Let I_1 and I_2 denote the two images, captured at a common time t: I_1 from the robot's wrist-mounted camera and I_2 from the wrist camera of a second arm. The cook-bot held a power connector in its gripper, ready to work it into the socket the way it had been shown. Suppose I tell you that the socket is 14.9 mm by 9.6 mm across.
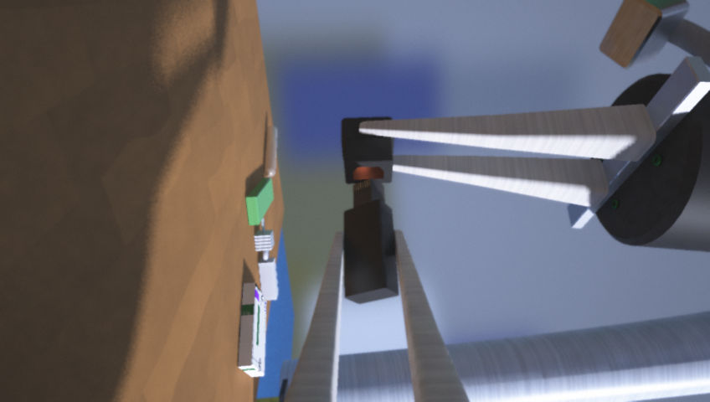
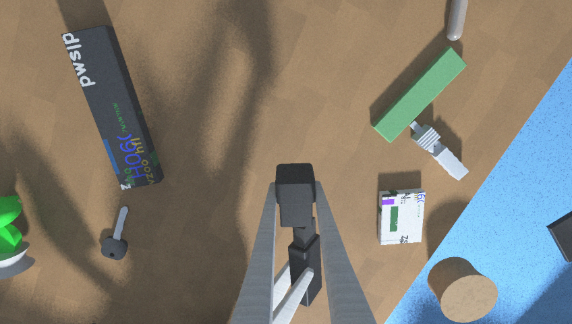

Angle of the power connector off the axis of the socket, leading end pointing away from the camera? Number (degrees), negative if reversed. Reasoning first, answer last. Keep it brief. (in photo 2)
Leading end at (303,221)
50 mm back along its center line: (307,287)
If it were straight, that would be at (304,287)
The difference has a component of 0.8 px nearer to the camera
At about 1.17 px/mm, that's 0.8 / 1.17 = 0.7 mm
Its tail end leans asin(0.7 / 50) = 1° that way, so its leading end points further from the camera
=> 1

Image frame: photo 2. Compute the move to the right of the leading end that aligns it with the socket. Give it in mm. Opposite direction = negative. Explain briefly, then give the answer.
Leading end at (303,221), socket at (296,215)
Gap along the axis ≈ 4.4 mm
Pushed straight in, it lands at (302,214)
Its miss has a component of 6.9 px to the right
Scale that way ≈ 1.73 px/mm
Offset = 6.9 / 1.73 = 4.0 mm
=> -4.0

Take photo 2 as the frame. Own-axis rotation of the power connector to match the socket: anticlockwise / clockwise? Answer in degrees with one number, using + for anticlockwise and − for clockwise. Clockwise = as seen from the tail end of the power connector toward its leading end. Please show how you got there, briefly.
Across its leading end, its midline runs from (296,219) to (309,222)
Matched to the socket, that would run from (295,221) to (310,220)
So it's rolled about 32° anticlockwise
=> -32

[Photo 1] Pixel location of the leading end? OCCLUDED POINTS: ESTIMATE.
(366,185)

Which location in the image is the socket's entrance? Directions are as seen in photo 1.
(368,173)

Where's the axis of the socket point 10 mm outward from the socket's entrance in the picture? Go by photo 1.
(369,190)

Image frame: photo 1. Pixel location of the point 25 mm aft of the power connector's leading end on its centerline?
(368,232)

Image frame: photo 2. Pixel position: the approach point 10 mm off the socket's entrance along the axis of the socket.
(296,230)

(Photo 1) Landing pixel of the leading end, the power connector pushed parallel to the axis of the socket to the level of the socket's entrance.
(366,178)
